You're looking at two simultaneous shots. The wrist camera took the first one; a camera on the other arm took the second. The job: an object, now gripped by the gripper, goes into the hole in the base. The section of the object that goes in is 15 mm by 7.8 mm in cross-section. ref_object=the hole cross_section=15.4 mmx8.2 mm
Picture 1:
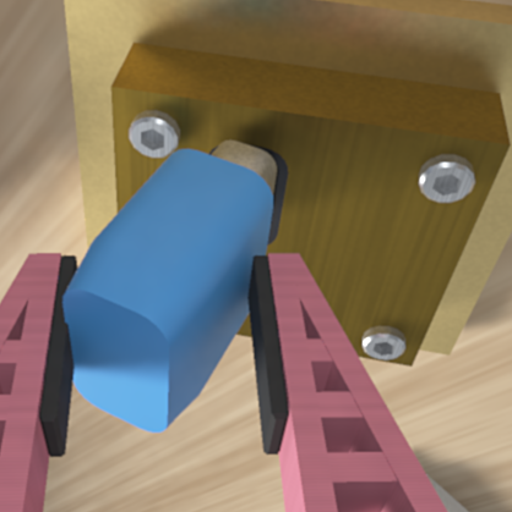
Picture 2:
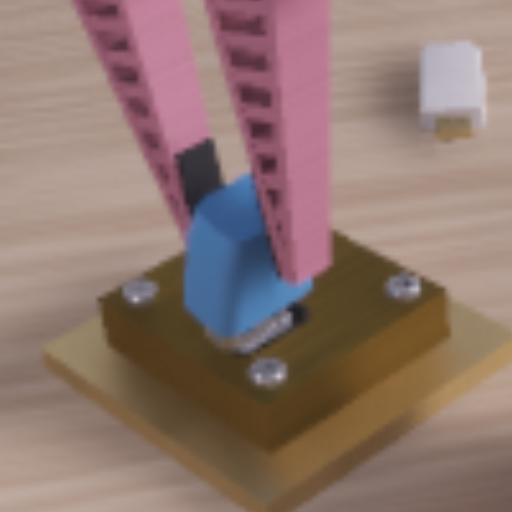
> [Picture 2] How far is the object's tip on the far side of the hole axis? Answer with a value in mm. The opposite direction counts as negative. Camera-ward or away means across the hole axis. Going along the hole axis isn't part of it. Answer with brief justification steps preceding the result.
Picture 2: tip at x=245, y=322, hole at x=261, y=325
Picture 1: tip at x=243, y=192, hole at x=243, y=198
Let g be the gap along the axis, d the offset away from picture 2's camera, and s the offset to the right in picture 2
s ≈ -2.7 mm
In picture 2 it looks 0.9 mm out along the axis: 0.81 g + 0.59 d = 0.9
In picture 1 it looks -0.1 mm across the axis (right is positive): 0.84 d - 0.54 s = -0.1
Solving: g = 2.5 mm, d = -1.9 mm
Answer: -1.9

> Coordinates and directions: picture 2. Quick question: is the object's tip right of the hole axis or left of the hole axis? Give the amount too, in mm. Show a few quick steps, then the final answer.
Tip at x=245, y=322, hole at x=261, y=325
Gap along the axis ≈ 2.5 mm
Pushed straight in, it lands at x=247, y=333
Its miss has a component of 15.3 px left
Scale that way ≈ 5.76 px/mm
Offset = 15.3 / 5.76 = 2.7 mm
Answer: 2.7 mm left

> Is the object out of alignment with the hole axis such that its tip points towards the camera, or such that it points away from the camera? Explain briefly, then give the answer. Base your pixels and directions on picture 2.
If it were straight, the object would be seen about 54° from end-on
It's seen about 41° from end-on
Its tail end leans 54 - 41 = 13° towards the camera, so its tip points away from the camera
Answer: away

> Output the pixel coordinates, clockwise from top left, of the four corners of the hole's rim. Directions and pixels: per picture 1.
x=215, y=147, x=281, y=157, x=267, y=244, x=208, y=235

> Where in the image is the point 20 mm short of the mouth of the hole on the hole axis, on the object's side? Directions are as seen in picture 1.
x=216, y=317

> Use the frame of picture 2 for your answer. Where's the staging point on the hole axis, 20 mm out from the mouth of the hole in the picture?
x=249, y=229

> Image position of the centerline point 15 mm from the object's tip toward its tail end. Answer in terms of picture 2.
x=251, y=263

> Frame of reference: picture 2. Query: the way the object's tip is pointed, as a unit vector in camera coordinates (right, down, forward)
[-0.11, 0.67, 0.74]

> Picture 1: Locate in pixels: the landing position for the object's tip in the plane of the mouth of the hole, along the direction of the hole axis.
x=246, y=180

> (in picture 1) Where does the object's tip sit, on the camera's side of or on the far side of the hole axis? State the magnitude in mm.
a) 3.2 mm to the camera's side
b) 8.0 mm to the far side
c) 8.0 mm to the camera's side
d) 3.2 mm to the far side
a

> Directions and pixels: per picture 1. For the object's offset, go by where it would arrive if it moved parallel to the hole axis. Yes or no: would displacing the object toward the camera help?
No
